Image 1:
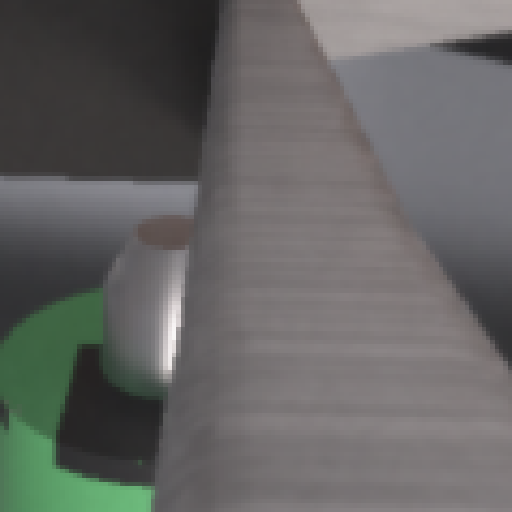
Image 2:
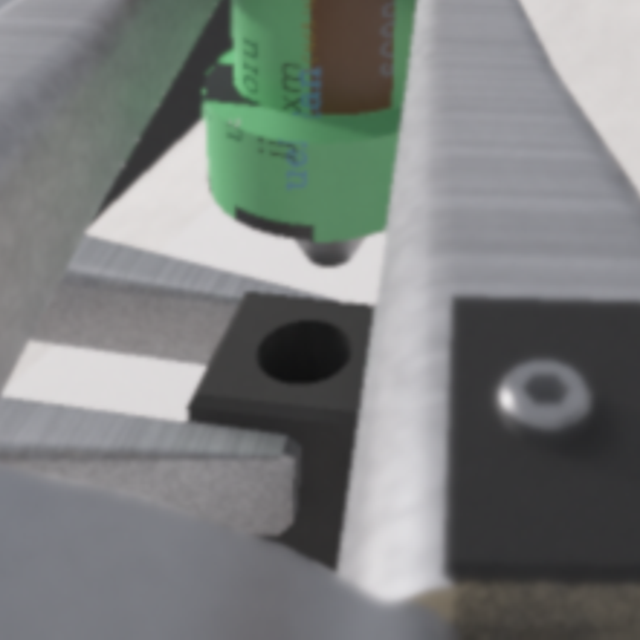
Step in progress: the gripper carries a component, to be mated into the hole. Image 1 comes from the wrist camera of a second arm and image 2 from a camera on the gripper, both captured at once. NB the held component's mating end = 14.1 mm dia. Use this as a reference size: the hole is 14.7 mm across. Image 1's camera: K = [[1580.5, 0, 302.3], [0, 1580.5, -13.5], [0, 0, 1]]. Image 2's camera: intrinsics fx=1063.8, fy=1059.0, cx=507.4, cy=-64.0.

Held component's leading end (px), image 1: [173, 231]
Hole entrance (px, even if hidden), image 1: [83, 127]
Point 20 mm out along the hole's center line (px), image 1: [83, 307]
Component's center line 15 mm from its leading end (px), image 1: [168, 360]
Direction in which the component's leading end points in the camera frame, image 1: [0.05, -0.96, -0.29]
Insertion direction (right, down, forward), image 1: [0.04, -0.96, -0.29]
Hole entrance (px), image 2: [304, 351]
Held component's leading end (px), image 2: [330, 252]
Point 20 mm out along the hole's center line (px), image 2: [304, 241]
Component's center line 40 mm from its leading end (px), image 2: [330, 25]
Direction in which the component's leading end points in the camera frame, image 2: [-0.06, 0.94, 0.34]
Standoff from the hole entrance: 12.0 mm
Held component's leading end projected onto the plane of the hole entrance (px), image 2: [330, 314]
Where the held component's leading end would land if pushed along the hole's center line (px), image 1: [174, 124]

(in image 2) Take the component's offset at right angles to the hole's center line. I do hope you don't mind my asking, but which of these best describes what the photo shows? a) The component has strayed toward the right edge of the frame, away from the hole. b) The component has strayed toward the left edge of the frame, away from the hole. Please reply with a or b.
a

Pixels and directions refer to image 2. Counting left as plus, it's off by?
-4.0 mm
